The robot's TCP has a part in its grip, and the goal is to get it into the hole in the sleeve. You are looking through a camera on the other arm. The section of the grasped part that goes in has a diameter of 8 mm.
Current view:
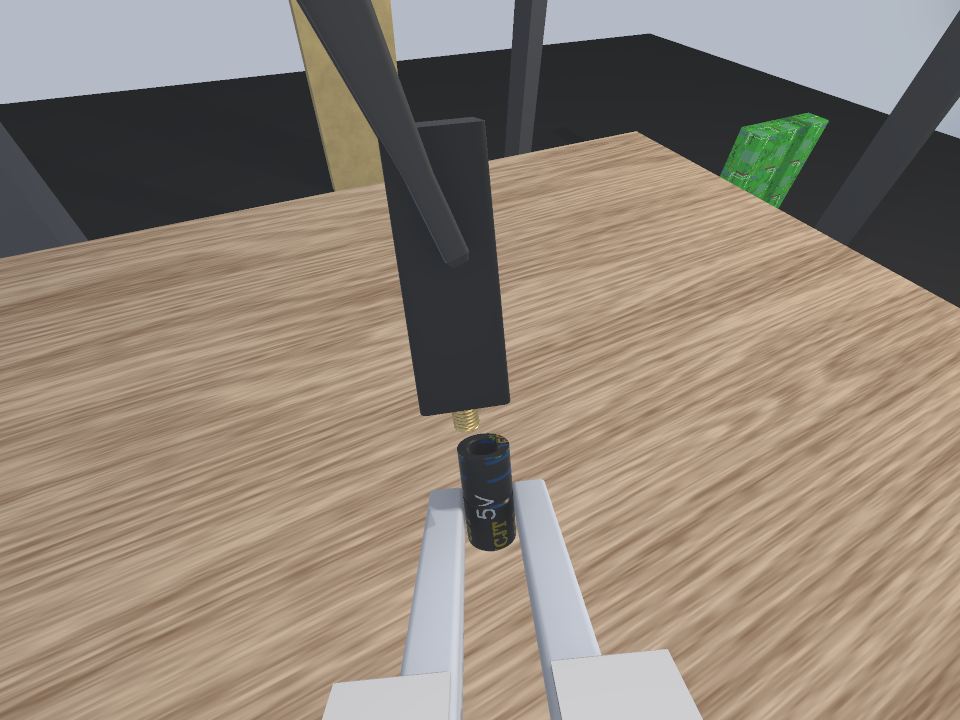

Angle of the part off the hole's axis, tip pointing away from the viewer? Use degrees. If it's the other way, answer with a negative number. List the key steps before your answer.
If it were straight, the part would be seen about 63° from end-on
It's seen about 50° from end-on
Its back end leans 63 - 50 = 13° toward the viewer, so its tip points away from the viewer
Final answer: 13
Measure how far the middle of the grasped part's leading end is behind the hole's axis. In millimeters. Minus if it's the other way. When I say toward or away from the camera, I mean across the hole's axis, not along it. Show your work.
Tip at x=466, y=424, hole at x=483, y=446
Gap along the axis ≈ 6.9 mm
Pushed straight in, it lands at x=469, y=444
Its miss has a component of 3.0 px away from the viewer
Scale that way ≈ 1.66 px/mm
Offset = 3.0 / 1.66 = 1.8 mm
Final answer: 1.8
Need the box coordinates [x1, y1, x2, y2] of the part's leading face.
[454, 416, 479, 433]
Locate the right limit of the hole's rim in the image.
x=498, y=444
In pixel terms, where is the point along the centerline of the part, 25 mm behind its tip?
x=457, y=353
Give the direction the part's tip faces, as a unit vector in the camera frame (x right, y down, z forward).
[0.08, 0.85, 0.52]
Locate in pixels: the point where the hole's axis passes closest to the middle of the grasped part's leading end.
x=481, y=425
